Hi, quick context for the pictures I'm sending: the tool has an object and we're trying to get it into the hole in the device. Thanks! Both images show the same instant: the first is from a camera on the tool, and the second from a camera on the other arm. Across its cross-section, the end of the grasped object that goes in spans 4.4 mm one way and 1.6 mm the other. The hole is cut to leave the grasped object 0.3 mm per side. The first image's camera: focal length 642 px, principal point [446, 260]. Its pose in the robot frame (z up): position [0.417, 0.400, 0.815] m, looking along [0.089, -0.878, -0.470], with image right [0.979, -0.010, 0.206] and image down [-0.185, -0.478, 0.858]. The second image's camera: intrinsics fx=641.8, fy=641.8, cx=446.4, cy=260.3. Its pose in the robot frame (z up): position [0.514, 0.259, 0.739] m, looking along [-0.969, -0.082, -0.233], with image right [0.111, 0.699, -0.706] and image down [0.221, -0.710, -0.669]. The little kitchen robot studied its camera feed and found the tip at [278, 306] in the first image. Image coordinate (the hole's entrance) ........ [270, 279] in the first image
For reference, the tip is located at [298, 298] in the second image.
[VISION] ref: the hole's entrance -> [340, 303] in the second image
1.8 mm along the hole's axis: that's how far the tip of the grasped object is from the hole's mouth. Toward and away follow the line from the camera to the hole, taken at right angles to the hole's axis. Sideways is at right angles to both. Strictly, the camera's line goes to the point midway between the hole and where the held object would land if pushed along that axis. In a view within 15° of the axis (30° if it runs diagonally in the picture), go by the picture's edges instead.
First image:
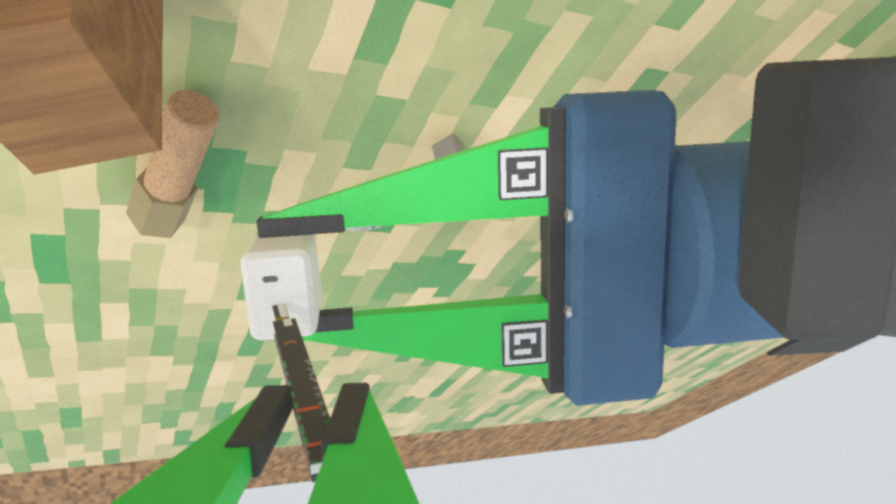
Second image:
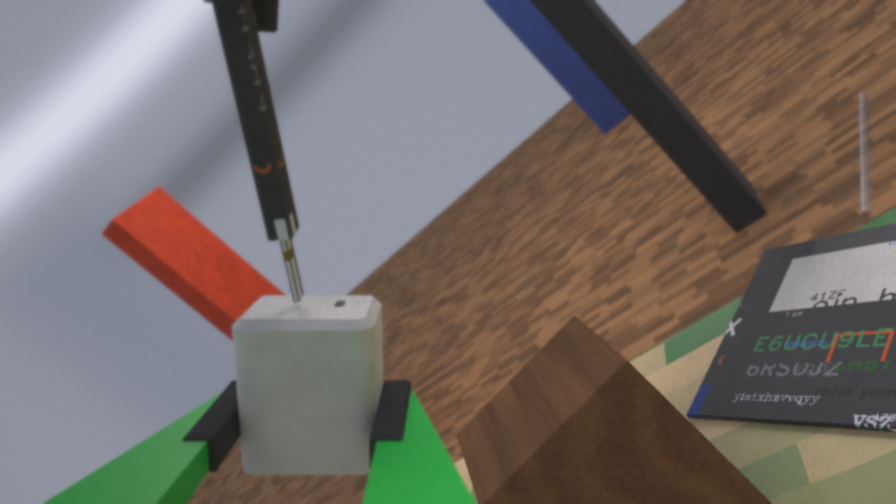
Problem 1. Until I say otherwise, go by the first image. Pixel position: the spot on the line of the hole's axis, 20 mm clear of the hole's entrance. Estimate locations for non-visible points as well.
[261, 300]
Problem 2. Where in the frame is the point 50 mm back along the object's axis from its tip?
[303, 389]
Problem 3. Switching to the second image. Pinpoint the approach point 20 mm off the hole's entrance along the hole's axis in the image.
[336, 211]
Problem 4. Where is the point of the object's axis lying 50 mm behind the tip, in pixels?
[243, 52]
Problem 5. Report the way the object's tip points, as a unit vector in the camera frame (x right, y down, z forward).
[0.10, 0.90, 0.43]
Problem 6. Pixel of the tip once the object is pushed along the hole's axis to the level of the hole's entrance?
[299, 306]
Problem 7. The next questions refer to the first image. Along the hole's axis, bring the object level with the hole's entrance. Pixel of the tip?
[279, 304]
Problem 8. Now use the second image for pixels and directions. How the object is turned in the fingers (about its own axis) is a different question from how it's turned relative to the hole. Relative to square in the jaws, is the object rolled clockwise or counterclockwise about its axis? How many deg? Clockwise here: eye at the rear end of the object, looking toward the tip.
Clockwise, 2°
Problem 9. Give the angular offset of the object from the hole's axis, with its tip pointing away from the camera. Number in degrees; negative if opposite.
11
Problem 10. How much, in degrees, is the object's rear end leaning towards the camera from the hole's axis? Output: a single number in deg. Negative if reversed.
11
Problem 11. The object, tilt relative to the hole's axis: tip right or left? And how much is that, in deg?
Right, 8°
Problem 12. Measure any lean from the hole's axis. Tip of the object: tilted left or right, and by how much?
Right by 8°
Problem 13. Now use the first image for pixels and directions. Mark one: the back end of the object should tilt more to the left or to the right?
left
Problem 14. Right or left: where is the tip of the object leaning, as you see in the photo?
left
